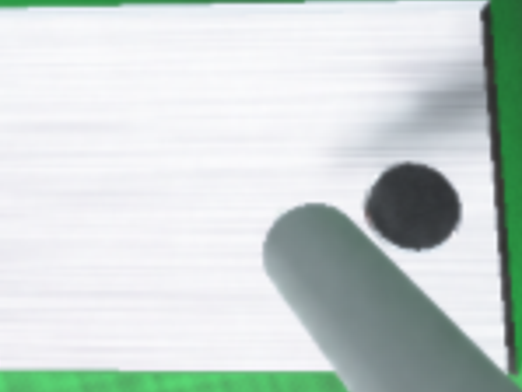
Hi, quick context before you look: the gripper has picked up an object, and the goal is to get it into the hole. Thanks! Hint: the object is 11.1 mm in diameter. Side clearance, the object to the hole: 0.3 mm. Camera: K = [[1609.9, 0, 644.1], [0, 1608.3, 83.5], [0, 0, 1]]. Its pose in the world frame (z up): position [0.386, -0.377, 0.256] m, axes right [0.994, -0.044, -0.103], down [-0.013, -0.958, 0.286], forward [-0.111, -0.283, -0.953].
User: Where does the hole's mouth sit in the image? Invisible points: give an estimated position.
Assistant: (412,209)

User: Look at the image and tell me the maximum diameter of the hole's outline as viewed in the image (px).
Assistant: 93 px

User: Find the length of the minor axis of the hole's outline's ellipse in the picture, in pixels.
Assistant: 84 px

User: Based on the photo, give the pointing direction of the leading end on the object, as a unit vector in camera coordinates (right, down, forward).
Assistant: [-0.41, -0.17, 0.90]

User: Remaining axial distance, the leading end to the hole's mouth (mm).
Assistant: 9.3 mm

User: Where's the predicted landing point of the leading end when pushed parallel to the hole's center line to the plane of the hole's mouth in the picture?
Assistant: (303,186)

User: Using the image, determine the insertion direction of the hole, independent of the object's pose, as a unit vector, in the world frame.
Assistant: [0.00, 0.00, -1.00]

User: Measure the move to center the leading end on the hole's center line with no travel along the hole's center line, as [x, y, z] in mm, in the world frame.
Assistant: [13.9, -3.1, 0.0]

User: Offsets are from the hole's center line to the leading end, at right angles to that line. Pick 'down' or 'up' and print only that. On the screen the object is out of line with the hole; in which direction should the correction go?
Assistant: down

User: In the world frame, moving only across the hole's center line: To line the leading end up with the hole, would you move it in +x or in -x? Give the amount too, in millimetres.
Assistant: +x, 13.9 mm

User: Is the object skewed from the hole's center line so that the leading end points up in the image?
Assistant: No

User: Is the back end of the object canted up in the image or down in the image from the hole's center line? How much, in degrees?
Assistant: Up, 6°
